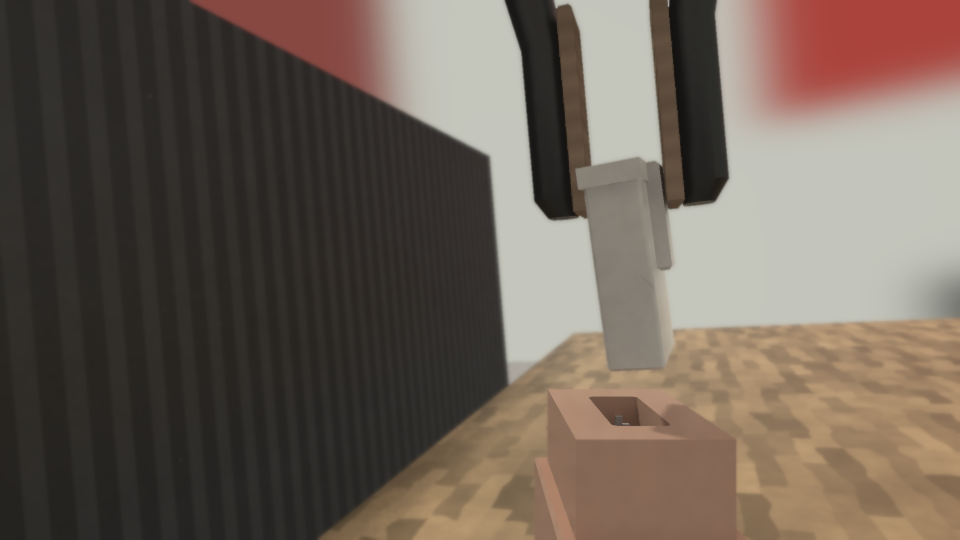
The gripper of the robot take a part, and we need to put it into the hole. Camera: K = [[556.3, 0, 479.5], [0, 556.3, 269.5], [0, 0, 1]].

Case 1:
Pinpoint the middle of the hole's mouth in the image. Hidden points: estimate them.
x=625, y=409
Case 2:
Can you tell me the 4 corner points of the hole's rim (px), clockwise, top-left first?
x=587, y=396, x=636, y=396, x=672, y=425, x=612, y=425
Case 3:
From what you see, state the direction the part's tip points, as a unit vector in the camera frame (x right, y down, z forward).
[0.14, 0.99, 0.03]
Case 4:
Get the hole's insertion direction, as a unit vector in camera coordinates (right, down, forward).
[0.00, 1.00, 0.00]
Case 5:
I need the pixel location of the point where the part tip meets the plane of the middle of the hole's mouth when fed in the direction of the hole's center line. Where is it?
x=643, y=411
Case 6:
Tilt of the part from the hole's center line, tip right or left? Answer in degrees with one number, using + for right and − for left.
+7
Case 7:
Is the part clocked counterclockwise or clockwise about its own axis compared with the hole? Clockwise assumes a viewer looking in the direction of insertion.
clockwise
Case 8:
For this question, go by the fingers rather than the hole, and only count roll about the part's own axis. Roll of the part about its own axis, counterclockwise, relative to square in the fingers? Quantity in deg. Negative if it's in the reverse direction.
-6
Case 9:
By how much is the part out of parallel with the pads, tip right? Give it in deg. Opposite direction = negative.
+2
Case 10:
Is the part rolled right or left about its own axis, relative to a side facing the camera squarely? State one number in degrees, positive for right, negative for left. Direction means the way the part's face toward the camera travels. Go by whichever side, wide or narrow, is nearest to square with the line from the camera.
-9
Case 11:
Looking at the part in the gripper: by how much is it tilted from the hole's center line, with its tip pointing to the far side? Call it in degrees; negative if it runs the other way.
+3
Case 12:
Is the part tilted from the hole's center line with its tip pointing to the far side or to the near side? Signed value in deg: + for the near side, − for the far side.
-3
